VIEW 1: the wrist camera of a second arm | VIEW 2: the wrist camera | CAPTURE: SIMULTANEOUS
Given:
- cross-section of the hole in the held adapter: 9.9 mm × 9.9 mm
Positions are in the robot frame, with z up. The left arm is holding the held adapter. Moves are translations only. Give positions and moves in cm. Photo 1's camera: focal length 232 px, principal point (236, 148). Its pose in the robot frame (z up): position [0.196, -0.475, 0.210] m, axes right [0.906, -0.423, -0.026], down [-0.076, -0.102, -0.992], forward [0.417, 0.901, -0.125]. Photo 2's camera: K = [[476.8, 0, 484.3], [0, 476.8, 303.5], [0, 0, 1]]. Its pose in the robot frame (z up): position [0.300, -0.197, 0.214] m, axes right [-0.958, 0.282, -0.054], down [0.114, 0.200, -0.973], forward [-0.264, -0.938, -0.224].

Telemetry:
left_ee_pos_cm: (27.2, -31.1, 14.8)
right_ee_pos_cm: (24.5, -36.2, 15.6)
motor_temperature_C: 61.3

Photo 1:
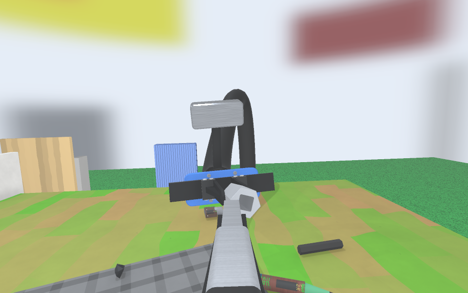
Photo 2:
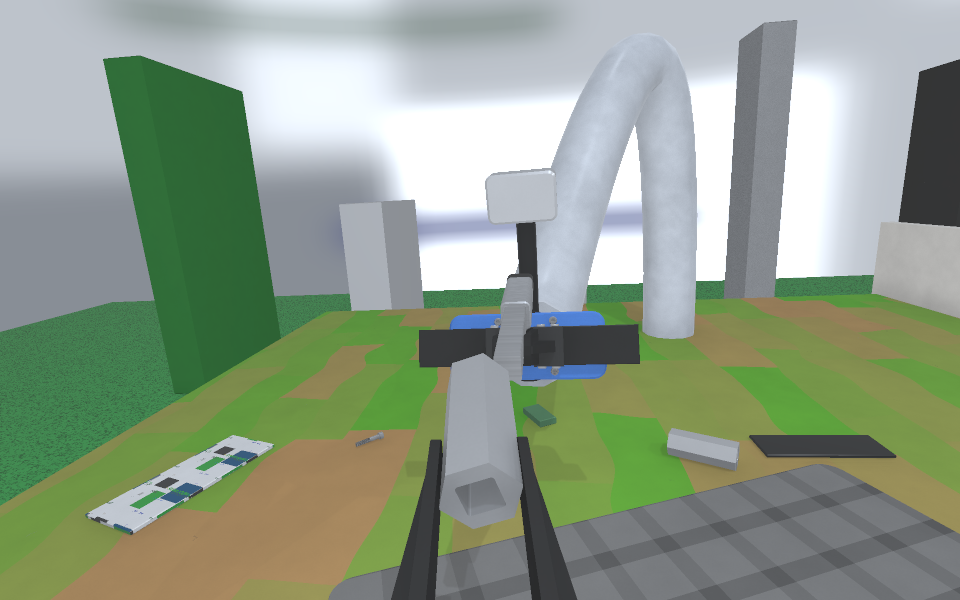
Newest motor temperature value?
61.3 C
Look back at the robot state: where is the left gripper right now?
(27.2, -31.1, 14.8)
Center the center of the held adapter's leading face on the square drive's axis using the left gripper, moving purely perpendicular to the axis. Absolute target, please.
(26.3, -30.7, 14.8)
